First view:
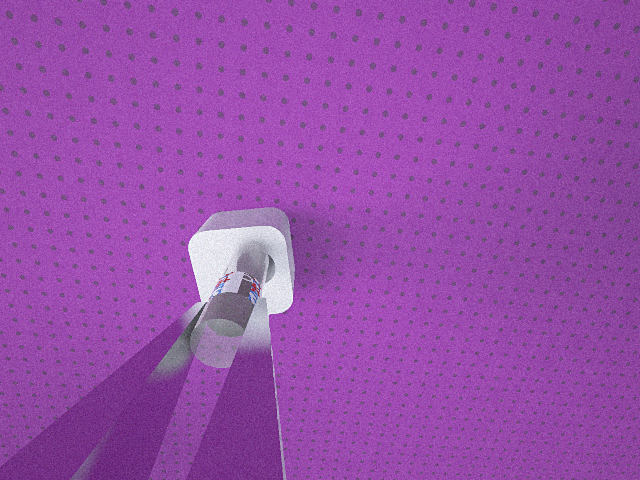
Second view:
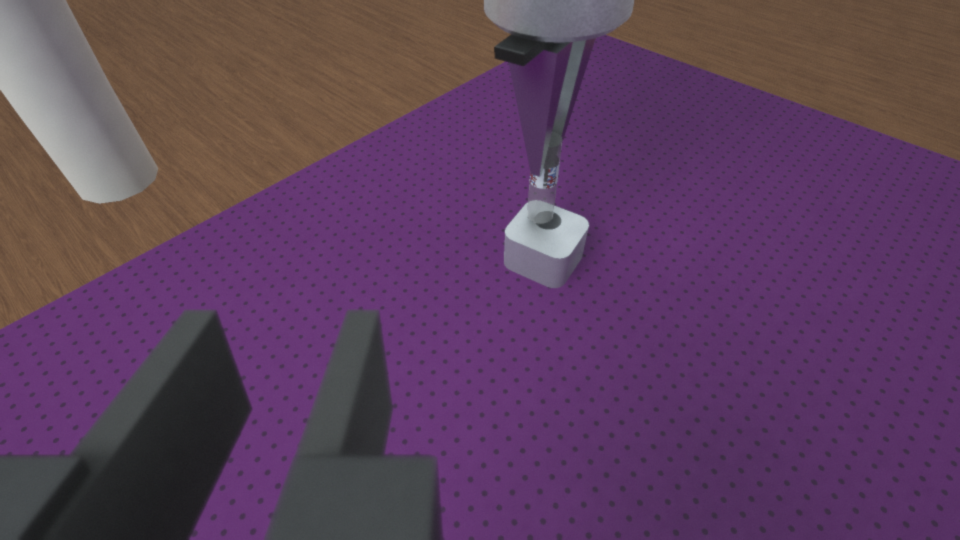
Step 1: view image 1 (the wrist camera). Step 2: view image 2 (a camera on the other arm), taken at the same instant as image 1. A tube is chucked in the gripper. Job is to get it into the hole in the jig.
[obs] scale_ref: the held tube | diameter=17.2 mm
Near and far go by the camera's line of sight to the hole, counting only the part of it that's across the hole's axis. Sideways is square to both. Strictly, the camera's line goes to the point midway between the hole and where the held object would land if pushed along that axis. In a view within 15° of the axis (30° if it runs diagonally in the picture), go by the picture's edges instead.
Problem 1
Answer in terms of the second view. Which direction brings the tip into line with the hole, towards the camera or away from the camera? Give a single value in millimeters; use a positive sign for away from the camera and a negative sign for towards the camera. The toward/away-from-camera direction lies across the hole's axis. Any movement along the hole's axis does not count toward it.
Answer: -0.7
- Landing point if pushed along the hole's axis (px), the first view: (250, 257)
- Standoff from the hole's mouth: 2.4 mm
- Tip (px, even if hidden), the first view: (250, 259)
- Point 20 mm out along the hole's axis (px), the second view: (550, 197)
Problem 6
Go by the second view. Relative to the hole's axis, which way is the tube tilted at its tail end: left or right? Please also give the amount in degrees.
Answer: Left, 1°
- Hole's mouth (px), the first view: (256, 267)
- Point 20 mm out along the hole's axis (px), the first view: (249, 289)
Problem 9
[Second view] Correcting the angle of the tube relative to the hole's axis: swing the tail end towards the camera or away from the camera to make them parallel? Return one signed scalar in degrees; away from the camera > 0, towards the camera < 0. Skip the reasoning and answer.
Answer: -1
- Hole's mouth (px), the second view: (547, 220)
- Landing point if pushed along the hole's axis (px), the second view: (539, 218)
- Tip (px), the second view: (539, 215)
